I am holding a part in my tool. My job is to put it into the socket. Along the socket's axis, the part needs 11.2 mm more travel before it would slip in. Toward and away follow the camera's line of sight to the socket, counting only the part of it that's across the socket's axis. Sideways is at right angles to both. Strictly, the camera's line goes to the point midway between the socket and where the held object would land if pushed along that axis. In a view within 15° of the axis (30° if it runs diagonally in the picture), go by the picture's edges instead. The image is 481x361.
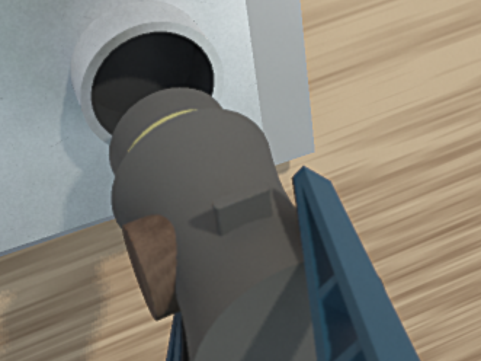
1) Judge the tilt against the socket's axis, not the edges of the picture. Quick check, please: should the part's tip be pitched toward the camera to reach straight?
No

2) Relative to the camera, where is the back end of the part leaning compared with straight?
Away from the camera

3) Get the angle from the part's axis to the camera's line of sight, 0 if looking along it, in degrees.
39°

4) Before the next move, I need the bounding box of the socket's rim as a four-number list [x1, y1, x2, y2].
[91, 31, 214, 145]

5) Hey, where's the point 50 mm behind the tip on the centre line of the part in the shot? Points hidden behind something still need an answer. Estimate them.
(263, 295)

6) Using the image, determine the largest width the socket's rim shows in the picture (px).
127 px

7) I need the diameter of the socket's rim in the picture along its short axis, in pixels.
108 px

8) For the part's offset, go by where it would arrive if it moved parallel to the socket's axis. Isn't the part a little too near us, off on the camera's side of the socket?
No

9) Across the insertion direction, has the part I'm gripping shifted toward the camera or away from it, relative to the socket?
It has shifted away from the camera.

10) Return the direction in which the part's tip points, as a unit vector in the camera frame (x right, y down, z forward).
[-0.40, -0.48, 0.78]

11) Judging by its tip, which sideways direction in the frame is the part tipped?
Left

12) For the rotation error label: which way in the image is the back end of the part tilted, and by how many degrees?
Right, 2°

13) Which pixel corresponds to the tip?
(168, 139)

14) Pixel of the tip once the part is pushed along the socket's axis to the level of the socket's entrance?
(155, 115)

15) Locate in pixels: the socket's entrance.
(154, 90)
